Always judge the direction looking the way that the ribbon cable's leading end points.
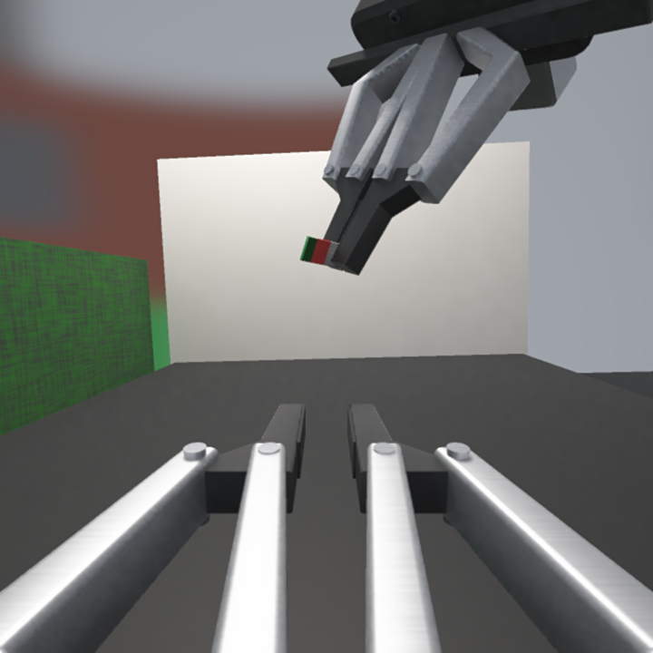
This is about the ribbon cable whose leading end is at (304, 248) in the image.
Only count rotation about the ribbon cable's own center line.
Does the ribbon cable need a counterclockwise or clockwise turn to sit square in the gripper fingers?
clockwise
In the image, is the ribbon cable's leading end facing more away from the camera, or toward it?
toward
